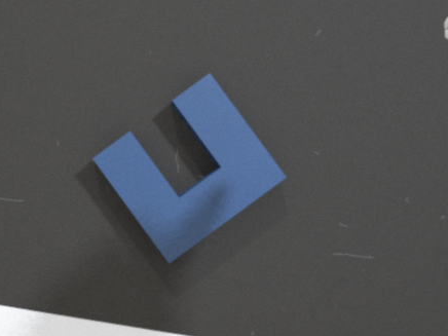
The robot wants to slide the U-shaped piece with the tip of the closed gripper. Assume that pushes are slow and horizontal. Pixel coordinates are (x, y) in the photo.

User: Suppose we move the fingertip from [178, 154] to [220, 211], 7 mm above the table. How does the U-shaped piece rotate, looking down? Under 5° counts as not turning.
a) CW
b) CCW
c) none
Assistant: c
